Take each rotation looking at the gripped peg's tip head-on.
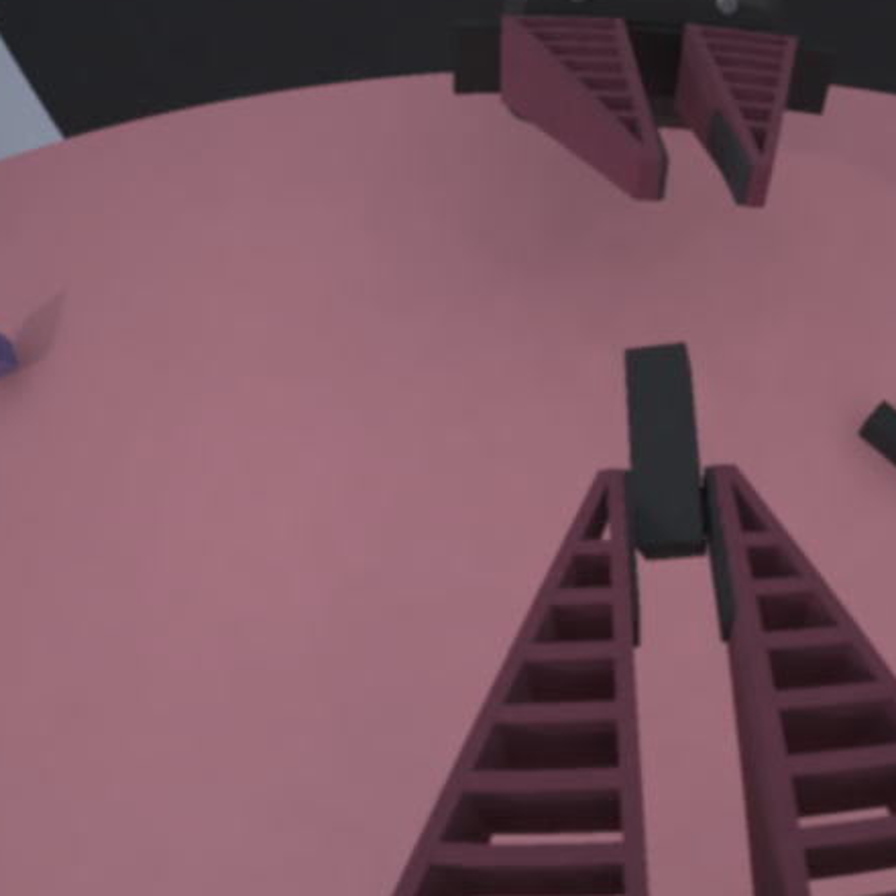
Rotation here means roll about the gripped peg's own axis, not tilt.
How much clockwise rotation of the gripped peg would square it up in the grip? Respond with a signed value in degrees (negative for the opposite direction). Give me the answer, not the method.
-10.1
